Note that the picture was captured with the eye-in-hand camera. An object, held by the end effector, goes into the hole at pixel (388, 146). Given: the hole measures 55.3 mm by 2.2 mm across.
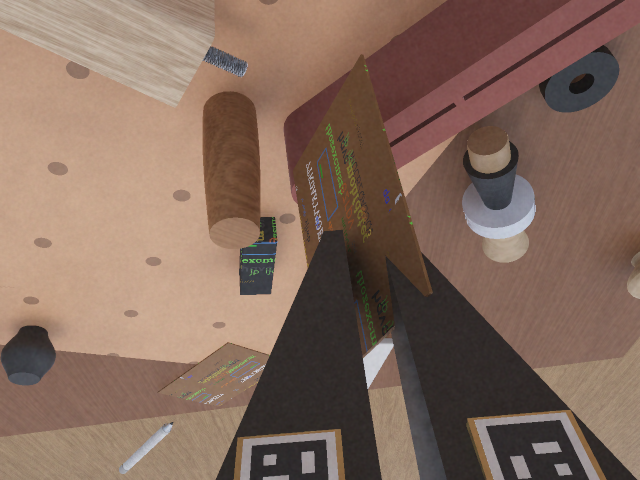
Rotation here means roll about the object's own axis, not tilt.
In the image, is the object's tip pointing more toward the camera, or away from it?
away
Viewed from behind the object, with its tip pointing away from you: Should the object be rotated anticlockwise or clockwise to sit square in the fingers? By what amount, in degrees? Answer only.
anticlockwise, 28°
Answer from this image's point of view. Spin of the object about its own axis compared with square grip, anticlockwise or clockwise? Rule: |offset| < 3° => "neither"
clockwise
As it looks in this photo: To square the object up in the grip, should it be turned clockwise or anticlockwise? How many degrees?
anticlockwise, 28°
